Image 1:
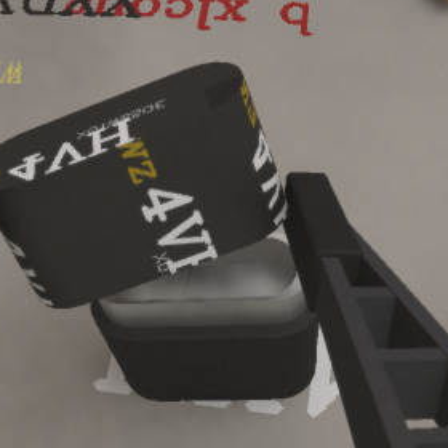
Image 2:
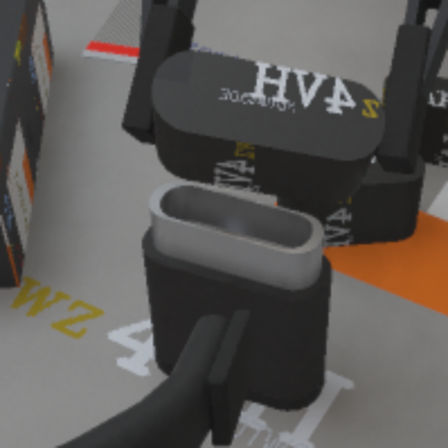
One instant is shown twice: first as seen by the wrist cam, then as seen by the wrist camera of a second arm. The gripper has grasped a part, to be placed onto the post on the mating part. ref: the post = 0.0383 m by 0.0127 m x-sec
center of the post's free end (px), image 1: (198, 268)
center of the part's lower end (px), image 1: (160, 246)
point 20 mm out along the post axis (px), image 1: (186, 212)
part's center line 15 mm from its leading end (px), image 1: (125, 169)
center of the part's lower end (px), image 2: (261, 156)
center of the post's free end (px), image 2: (236, 216)
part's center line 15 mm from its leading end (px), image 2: (267, 124)
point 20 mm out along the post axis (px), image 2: (234, 140)
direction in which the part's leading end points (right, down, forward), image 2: [-0.21, 0.30, 0.93]
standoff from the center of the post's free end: 15.1 mm
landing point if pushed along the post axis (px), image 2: (261, 212)
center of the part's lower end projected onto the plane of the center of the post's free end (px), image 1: (172, 286)
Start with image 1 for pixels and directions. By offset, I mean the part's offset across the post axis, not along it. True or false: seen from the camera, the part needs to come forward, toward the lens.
False
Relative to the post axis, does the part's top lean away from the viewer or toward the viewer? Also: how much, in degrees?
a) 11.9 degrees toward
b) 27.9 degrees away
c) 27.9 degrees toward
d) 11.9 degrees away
b
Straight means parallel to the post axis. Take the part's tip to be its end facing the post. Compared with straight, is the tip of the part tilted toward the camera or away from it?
The tip is tilted 27.9° toward the camera.
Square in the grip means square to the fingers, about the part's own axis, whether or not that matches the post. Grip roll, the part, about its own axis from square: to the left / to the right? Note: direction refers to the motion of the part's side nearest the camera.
right
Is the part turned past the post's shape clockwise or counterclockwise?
counterclockwise
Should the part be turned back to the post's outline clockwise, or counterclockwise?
clockwise
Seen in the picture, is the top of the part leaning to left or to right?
left
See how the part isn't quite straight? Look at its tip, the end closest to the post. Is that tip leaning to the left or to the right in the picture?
Right
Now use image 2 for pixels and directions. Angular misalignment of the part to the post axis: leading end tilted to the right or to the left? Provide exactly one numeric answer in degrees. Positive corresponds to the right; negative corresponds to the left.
-3.6
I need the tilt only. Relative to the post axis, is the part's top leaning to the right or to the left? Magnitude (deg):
3.6 degrees right
